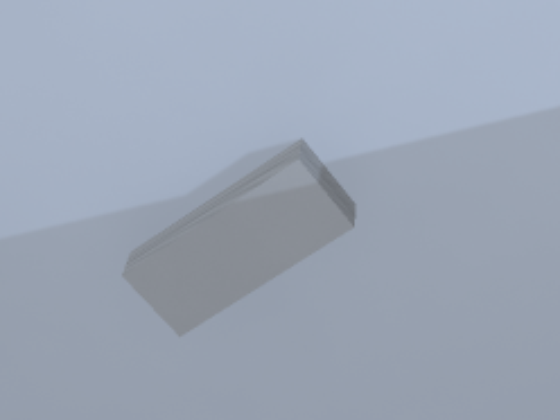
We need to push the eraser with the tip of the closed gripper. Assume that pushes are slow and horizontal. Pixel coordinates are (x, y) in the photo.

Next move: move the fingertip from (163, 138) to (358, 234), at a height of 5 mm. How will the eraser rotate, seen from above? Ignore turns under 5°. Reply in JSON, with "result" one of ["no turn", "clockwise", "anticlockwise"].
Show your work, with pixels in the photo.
In the photo, it goes mostly right.
The center of mass is at (239, 240).
The push's line passes above the center of mass.
Pushing right, above the center of mass, turns it clockwise.
Answer: {"result": "clockwise"}
